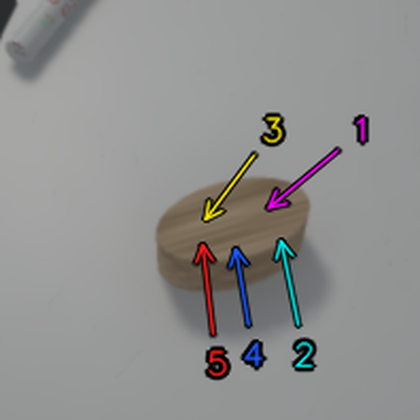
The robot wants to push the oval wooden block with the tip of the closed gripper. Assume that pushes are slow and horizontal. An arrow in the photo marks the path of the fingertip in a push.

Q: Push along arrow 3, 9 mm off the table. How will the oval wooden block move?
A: It slides, and turns counterclockwise by about 20° (seen from above).
